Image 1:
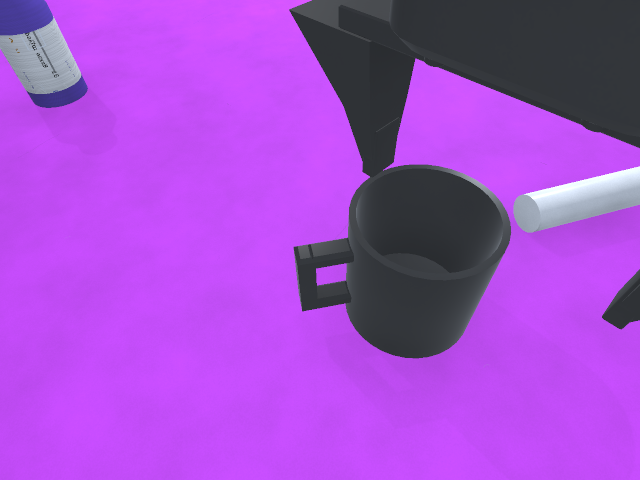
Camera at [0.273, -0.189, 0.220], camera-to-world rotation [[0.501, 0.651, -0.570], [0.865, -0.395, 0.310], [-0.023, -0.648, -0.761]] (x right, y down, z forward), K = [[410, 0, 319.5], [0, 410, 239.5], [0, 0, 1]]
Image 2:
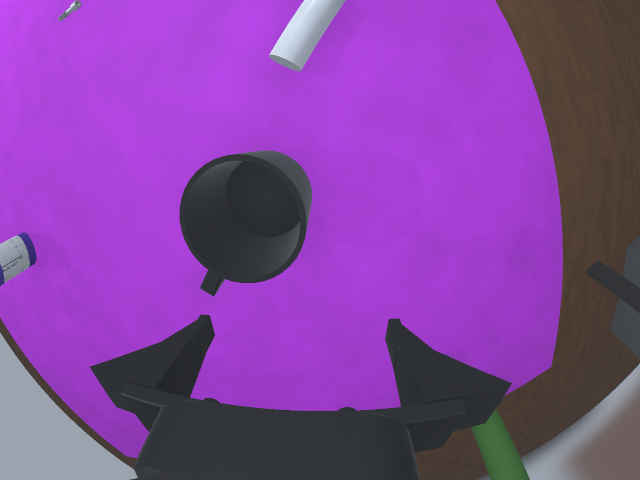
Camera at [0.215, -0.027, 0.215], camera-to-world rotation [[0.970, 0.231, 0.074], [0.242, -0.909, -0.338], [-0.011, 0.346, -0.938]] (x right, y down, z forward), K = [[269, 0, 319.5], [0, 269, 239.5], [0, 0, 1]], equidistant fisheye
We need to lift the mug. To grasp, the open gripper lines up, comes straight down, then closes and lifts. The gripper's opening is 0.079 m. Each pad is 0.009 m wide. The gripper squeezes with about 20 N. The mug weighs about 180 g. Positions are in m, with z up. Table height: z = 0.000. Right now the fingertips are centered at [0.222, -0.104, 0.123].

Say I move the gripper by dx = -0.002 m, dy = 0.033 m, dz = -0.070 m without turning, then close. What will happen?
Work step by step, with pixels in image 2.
Open fingertips: [252, 216] and [376, 216]
Their height above the table: 0.053 m
Way in: clear.
The fingers overlap it by 0.024 m from their tips.
Width at the pads: 0.004 m
Once gripped, the pads press on it about 5° from head-on.
Weight: about 180 g
Center of mass: [253, 212], 0.039 m horizontally from the middle of where it's gripped
The pads can hold that.
Answer: It's held firmly, and lifts cleanly.
